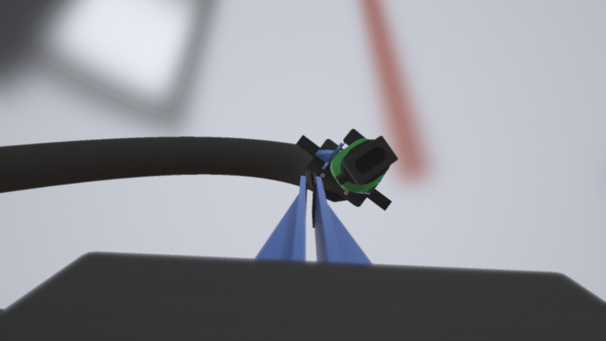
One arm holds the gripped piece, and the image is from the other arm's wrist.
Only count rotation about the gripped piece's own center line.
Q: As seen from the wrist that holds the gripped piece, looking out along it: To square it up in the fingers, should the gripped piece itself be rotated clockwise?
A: yes
